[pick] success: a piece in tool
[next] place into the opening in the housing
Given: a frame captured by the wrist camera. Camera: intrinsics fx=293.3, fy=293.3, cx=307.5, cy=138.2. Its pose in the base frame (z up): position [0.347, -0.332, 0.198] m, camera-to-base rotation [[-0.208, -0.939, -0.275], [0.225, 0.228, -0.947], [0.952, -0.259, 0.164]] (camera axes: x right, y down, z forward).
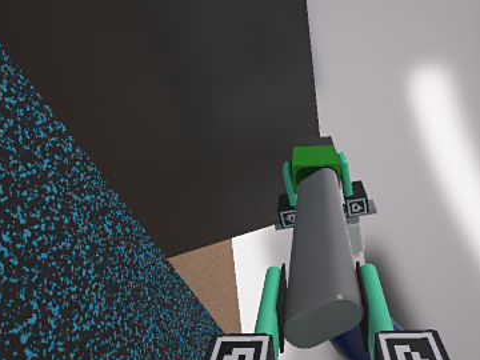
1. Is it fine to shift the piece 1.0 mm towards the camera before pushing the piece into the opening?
Not yet. Twist the piece 31° clockwise, as seen from its rear end. Then make that move, and push it straight in.
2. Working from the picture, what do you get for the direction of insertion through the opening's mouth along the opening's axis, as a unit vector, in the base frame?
[0.00, -0.98, 0.21]
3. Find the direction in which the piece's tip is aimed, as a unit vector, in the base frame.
[-0.01, -0.97, 0.24]
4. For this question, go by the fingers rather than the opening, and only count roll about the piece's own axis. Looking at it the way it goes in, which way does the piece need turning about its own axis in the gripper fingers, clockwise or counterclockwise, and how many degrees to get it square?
31° clockwise
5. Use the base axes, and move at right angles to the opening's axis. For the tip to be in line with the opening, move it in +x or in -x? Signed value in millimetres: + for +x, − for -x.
1.0
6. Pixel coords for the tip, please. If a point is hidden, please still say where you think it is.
[317, 182]
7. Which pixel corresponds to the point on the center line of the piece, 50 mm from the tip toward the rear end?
[318, 220]
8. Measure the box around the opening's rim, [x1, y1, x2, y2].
[294, 166, 338, 189]
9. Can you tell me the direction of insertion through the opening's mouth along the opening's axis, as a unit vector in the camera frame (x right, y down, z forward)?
[-0.02, -0.28, 0.96]
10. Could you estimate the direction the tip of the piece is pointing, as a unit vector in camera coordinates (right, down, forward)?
[0.01, -0.28, 0.96]
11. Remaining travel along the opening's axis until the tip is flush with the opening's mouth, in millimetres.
6.9 mm
